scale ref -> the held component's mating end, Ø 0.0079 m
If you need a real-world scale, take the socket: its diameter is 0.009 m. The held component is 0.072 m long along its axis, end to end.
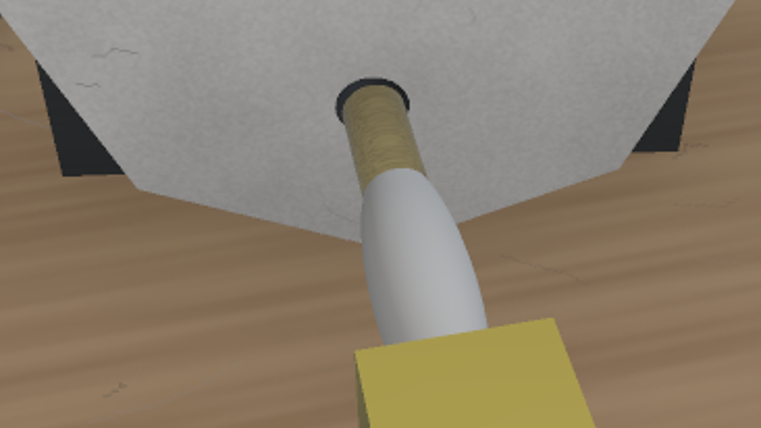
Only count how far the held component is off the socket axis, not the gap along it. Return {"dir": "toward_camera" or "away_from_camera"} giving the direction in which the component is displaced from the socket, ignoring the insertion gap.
{"dir": "toward_camera"}

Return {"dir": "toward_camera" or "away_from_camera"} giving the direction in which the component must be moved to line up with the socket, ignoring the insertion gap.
{"dir": "away_from_camera"}

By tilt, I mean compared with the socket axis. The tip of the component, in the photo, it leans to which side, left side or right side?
left

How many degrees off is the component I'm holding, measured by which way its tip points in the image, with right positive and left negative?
-8°

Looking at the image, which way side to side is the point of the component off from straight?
Left
